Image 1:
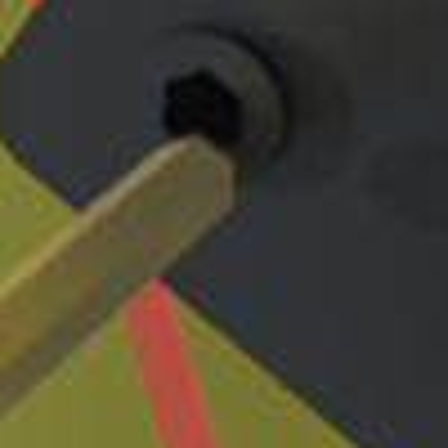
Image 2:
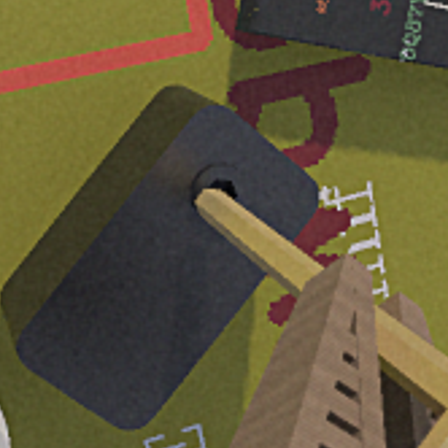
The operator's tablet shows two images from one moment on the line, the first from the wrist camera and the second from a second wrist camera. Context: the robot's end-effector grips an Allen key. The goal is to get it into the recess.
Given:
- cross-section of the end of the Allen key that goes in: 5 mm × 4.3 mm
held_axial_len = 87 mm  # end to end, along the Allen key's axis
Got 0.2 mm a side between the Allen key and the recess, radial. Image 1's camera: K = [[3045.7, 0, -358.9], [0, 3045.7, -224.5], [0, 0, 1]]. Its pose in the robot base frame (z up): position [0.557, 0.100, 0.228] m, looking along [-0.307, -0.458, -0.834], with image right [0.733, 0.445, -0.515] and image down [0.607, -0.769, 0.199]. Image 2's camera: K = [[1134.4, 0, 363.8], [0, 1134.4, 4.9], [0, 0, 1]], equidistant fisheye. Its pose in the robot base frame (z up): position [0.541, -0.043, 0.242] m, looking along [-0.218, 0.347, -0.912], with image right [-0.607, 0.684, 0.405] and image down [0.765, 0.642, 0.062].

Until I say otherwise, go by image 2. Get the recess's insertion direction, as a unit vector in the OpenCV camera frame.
[-0.40, -0.06, 0.91]
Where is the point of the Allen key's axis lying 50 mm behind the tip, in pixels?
[331, 299]
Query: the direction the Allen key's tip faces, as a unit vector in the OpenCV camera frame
[-0.40, -0.06, 0.91]
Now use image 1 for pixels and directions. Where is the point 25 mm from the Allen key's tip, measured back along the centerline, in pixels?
[9, 339]
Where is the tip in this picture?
[197, 176]
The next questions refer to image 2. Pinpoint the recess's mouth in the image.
[221, 194]
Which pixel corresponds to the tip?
[209, 202]
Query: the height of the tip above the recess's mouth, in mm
2.9 mm
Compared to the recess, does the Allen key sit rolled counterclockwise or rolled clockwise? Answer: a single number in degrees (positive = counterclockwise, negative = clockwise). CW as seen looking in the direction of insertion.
+1
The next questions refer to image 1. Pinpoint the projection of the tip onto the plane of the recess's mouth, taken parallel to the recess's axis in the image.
[216, 160]
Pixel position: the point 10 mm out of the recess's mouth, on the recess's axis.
[134, 168]
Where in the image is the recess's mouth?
[202, 113]
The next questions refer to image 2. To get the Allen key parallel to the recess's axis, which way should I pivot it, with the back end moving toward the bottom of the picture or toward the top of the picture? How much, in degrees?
0°
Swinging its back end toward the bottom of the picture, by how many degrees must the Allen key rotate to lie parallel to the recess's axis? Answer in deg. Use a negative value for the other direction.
0
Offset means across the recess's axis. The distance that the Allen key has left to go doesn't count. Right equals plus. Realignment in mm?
2.7 mm
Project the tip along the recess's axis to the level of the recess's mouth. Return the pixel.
[204, 198]
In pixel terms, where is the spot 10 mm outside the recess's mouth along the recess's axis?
[240, 208]
